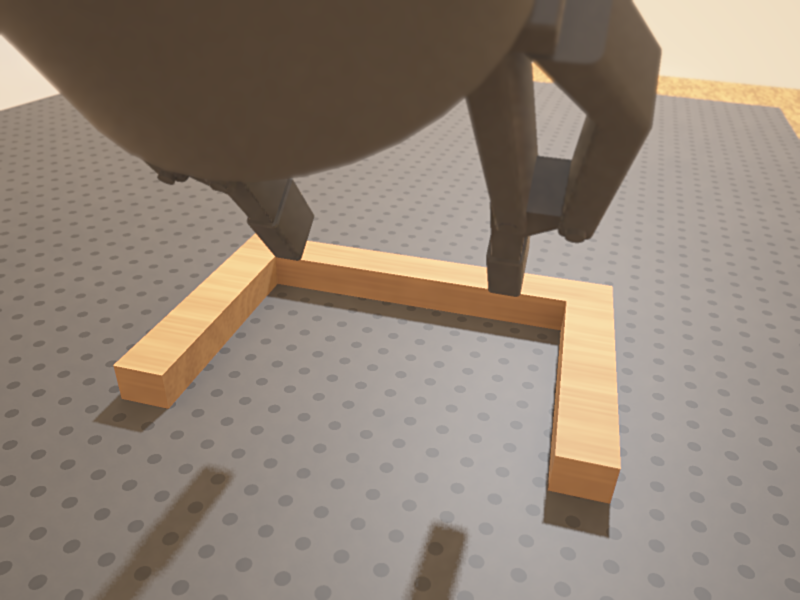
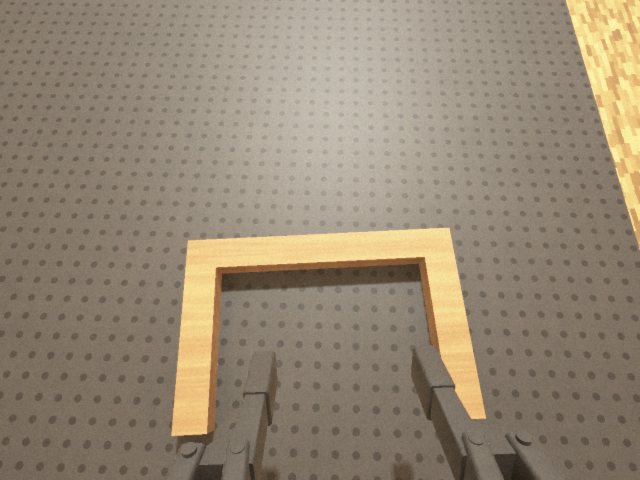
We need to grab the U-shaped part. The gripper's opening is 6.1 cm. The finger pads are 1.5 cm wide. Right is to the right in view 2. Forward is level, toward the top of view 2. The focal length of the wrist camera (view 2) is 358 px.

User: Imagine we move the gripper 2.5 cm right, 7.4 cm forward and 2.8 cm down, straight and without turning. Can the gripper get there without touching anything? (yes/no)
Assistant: yes

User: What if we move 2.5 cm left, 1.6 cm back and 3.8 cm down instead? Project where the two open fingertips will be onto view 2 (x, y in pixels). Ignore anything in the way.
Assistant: (237, 398) and (350, 394)

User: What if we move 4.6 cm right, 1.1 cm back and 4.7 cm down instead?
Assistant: (366, 388) and (474, 384)
